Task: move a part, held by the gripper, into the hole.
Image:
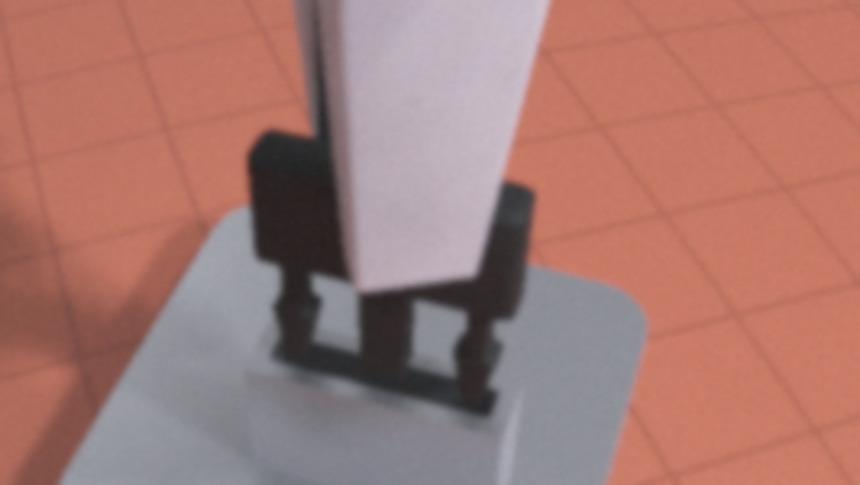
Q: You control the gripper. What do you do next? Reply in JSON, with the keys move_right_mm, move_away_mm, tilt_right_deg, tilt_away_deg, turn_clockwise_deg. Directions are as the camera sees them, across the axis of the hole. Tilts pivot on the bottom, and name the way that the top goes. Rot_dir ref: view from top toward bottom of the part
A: {"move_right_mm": -0.5, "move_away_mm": -0.2, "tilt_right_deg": 0, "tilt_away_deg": 0, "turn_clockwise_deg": 0}
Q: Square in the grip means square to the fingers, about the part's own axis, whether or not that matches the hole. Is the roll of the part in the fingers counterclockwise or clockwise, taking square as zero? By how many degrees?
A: 31 degrees clockwise
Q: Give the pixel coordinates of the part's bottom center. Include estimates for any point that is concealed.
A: (386, 363)
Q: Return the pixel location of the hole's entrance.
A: (383, 374)
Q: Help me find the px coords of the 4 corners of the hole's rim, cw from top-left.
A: (281, 332), (501, 389), (490, 419), (266, 360)
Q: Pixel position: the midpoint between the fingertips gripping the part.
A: (388, 203)
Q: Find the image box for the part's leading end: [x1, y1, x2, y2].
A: [283, 326, 490, 402]
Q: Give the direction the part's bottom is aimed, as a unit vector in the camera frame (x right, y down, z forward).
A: [-0.03, 0.61, 0.79]
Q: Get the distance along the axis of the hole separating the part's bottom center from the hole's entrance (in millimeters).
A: 2.5
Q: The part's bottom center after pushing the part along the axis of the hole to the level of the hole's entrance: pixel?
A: (385, 373)
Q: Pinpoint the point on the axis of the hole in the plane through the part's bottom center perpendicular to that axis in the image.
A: (383, 364)
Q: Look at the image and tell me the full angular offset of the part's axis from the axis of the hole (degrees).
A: 0
